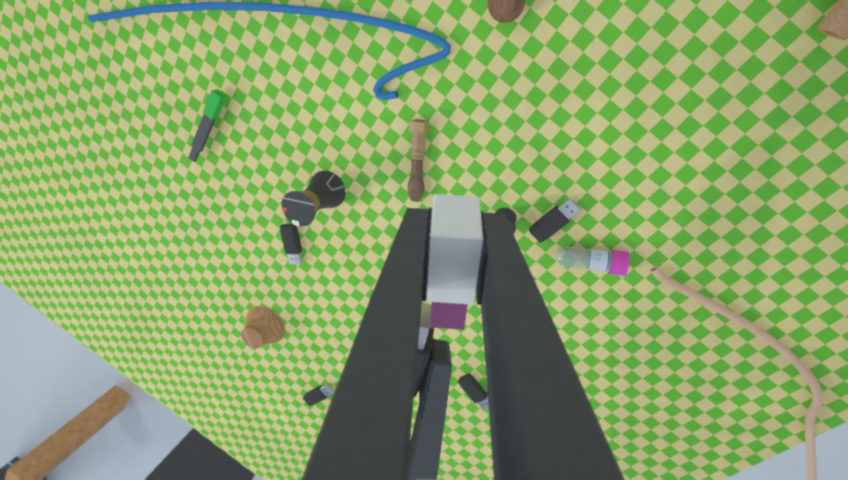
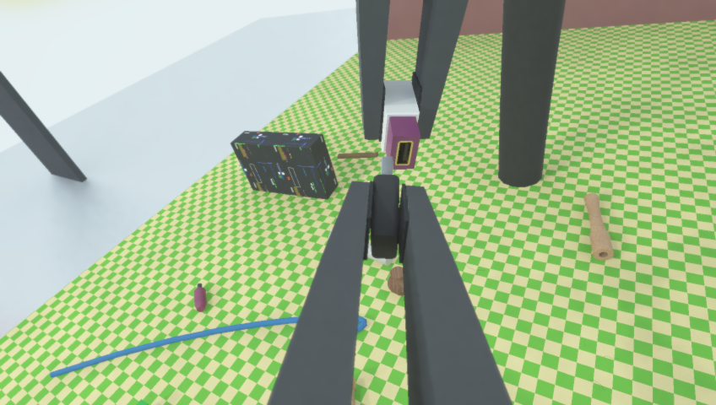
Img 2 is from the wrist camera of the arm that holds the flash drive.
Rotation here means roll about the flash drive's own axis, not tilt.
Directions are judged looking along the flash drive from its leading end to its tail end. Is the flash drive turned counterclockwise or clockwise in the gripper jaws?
Clockwise
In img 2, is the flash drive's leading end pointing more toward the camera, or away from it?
Away
